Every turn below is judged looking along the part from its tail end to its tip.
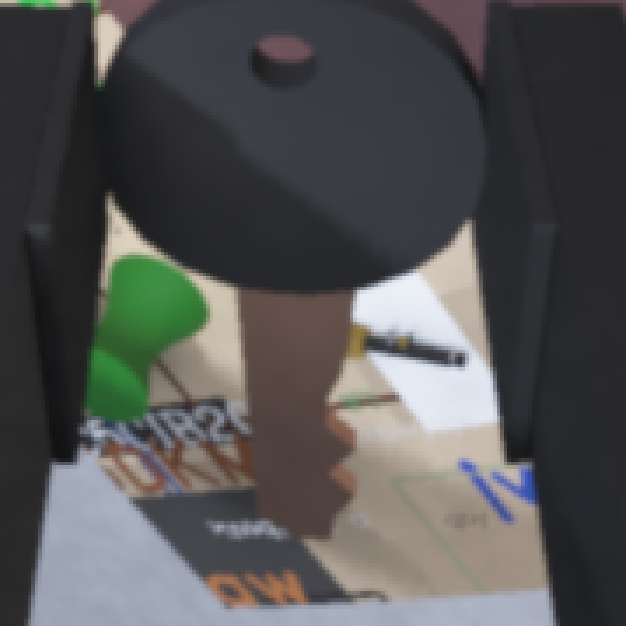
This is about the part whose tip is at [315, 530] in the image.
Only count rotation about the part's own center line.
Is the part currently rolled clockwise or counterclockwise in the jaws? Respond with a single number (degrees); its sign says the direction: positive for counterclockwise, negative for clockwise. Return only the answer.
-5
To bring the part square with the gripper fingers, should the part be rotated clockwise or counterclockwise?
Counterclockwise
